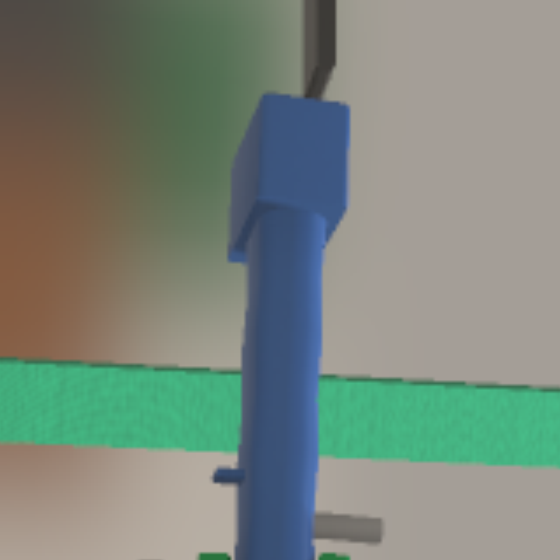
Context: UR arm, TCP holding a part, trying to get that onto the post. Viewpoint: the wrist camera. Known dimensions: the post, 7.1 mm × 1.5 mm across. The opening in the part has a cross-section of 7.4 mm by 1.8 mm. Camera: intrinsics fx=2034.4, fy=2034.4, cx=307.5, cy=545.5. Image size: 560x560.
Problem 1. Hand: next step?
Swing the part's rear end 4° away from the camera, pivoting on its leading end. Roll it 4° counterclockwise, as seen from its rear end. Move the part 0.002 m right and 0.002 m away from the camera. Then slide it straight on.

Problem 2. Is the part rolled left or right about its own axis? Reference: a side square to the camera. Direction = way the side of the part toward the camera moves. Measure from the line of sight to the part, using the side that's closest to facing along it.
Right

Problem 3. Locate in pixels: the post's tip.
[318, 87]

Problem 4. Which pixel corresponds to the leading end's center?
[289, 133]

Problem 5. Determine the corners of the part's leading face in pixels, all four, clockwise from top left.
[262, 89], [351, 102], [313, 173], [231, 162]

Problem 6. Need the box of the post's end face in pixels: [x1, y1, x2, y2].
[302, 67, 335, 106]

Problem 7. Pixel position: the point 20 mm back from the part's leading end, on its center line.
[280, 373]

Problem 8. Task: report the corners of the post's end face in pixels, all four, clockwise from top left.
[316, 67], [335, 69], [320, 106], [302, 105]

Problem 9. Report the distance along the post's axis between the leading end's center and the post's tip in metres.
0.005 m

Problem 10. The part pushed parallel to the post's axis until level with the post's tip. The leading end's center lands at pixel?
[289, 79]

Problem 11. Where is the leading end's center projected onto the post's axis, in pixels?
[318, 141]

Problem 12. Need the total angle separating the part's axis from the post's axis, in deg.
5
